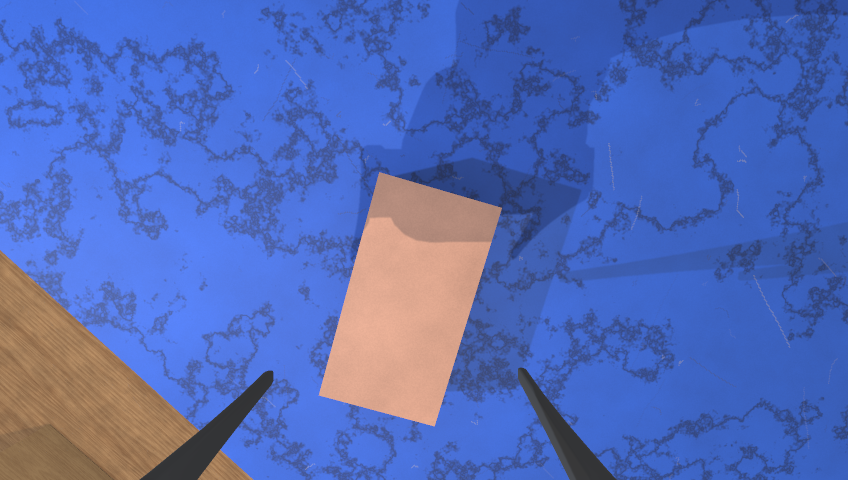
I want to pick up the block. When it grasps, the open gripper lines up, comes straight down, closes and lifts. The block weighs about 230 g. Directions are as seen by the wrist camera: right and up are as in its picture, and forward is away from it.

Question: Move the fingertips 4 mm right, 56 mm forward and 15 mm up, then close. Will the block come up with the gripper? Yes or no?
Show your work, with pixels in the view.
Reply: Open fingertips: (326, 304) and (495, 303)
Their height above the table: 30 mm
Way in: clear.
The fingers overlap it by 4 mm from their tips.
Width at the pads: 66 mm
Once gripped, the pads press on it about 15° from head-on.
Weight: about 230 g
Center of mass: (409, 295), 2 mm horizontally from the middle of where it's gripped
The pads can hold that.
Answer: Yes

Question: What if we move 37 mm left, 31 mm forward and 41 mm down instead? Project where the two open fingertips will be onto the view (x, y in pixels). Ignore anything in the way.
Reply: (222, 440) and (418, 438)

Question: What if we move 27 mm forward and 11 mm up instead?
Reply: (300, 327) and (501, 325)

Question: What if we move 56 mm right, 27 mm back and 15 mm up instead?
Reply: (430, 358) and (740, 355)

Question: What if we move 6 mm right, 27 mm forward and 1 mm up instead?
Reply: (314, 350) and (515, 348)

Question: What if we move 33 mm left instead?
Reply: (182, 376) and (427, 373)

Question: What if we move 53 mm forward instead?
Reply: (318, 335) and (490, 333)
